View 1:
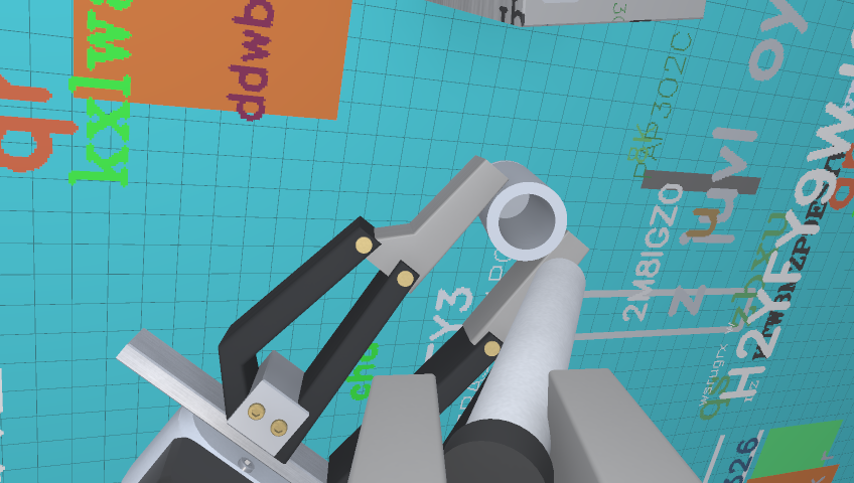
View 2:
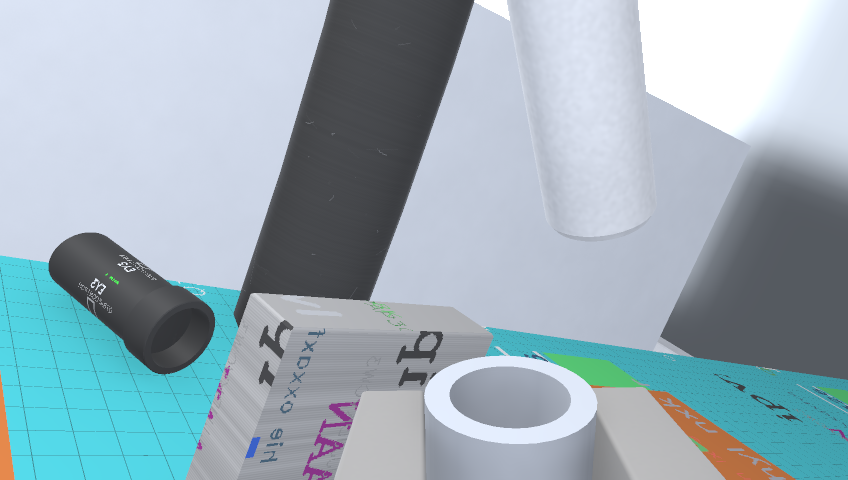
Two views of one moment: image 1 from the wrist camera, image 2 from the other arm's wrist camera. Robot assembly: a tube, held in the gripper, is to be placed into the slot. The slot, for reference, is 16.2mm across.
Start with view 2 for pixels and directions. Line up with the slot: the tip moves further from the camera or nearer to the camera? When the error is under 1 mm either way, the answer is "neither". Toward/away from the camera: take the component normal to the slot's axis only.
further
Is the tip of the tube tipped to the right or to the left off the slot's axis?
right
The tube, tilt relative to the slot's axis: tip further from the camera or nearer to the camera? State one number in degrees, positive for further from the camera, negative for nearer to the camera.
14
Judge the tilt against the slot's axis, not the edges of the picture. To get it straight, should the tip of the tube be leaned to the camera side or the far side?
Lean it 14° to the camera side.
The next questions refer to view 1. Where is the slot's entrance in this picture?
[527, 222]
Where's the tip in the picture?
[560, 281]
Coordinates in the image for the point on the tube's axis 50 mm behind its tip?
[535, 356]
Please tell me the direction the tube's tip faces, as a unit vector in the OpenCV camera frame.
[0.27, -0.23, 0.94]
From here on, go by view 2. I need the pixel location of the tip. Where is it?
[600, 215]
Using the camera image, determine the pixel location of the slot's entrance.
[509, 394]
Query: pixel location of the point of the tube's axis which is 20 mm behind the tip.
[577, 49]
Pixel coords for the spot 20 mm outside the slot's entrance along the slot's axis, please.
[513, 253]
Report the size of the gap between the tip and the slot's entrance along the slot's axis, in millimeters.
26.1 mm
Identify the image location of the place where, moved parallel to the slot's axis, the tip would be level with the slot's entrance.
[588, 411]
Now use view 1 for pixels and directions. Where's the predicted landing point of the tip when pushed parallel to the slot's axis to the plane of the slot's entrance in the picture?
[540, 254]
